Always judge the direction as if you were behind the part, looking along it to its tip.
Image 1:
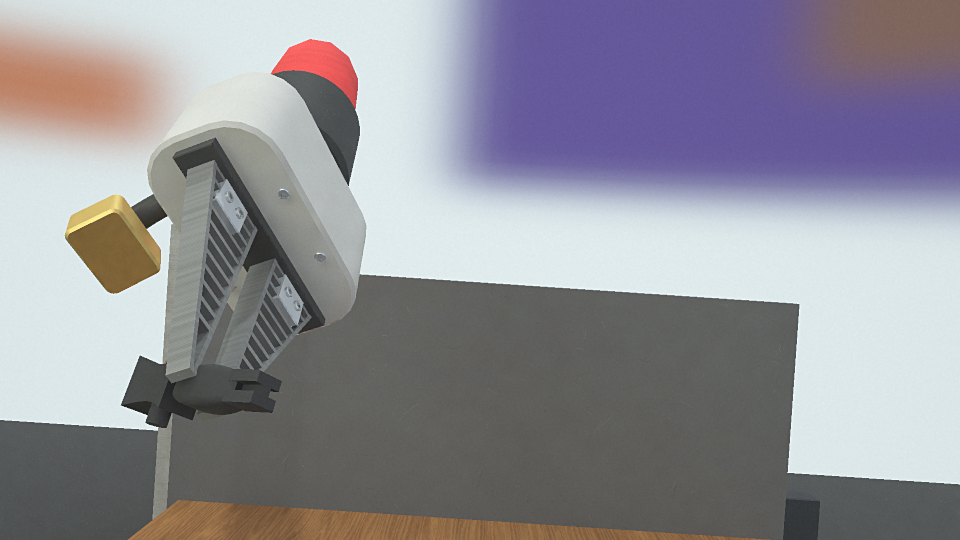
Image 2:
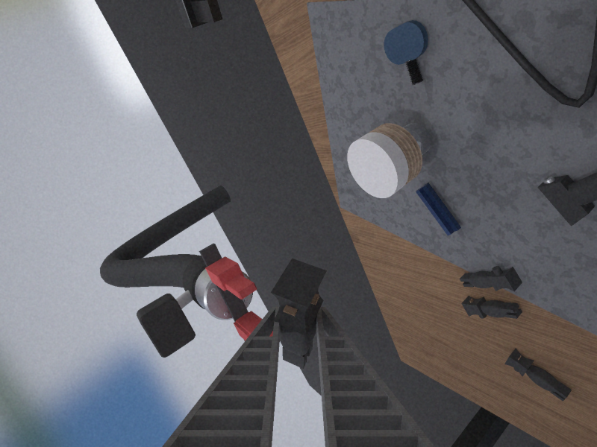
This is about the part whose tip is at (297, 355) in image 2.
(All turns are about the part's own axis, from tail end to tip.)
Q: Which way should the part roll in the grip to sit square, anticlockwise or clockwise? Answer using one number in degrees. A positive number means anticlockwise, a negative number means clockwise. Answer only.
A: 25
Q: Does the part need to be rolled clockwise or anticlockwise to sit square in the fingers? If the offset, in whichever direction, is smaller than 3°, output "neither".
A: anticlockwise
